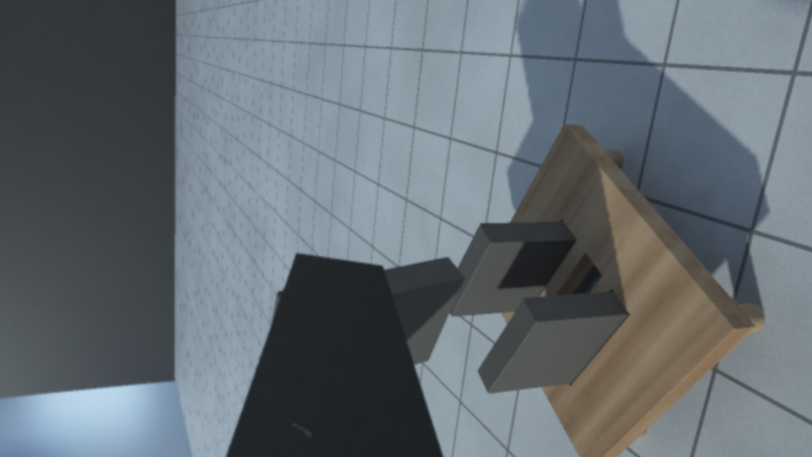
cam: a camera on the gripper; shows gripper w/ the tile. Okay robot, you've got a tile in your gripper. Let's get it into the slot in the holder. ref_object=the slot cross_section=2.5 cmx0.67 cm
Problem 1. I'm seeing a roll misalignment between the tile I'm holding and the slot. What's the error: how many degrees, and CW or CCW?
4° CCW
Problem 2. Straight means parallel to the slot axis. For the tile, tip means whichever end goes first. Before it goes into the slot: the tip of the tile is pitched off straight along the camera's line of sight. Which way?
Away from the lens
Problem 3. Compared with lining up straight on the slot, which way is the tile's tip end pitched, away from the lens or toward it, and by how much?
Away from the lens, 6°
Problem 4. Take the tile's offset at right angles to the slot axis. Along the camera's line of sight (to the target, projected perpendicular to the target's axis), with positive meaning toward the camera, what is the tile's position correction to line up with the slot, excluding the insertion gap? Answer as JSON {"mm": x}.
{"mm": -3.6}
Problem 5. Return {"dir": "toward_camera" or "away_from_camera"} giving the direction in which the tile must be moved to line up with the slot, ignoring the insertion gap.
{"dir": "away_from_camera"}
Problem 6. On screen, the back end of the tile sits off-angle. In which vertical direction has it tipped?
Down
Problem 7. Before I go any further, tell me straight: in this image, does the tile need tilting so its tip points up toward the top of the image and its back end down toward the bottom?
No
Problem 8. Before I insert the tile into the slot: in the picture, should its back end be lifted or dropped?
Lifted
